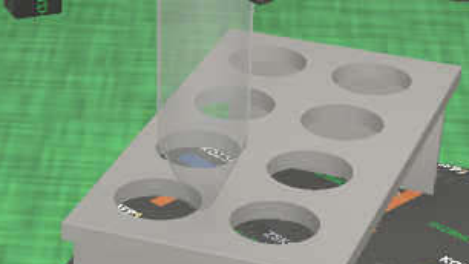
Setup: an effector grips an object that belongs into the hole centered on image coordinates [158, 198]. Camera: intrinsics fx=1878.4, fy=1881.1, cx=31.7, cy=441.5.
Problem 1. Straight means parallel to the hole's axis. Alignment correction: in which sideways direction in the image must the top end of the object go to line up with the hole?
Right
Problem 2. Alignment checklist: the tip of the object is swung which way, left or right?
right
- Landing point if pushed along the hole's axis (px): (200, 208)
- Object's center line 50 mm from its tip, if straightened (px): (209, 57)
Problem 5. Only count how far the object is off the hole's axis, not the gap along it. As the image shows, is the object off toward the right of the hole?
Yes
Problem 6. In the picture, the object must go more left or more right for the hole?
More left
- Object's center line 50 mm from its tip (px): (203, 69)
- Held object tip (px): (201, 203)
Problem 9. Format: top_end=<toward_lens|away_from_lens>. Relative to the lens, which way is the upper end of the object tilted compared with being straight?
top_end=toward_lens
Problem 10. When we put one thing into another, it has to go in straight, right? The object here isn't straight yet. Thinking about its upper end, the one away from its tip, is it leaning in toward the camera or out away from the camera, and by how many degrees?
In toward the camera, 9.0 degrees.
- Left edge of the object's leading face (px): (190, 203)
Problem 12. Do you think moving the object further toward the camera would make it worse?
Yes
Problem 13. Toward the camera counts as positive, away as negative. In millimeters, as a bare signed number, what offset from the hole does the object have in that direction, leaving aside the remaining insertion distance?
6
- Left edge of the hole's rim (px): (113, 197)
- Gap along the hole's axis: 2 mm
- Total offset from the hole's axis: 15 mm
